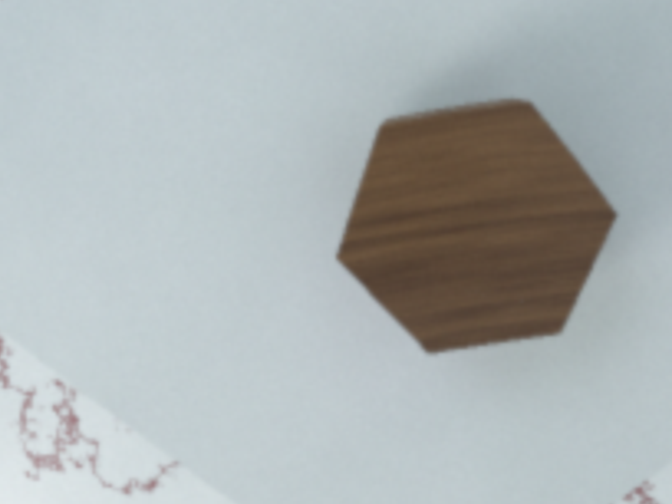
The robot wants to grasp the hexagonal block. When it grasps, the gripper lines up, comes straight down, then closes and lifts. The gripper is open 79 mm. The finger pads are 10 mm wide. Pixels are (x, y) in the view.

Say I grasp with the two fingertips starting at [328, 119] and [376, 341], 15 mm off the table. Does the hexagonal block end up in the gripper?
No
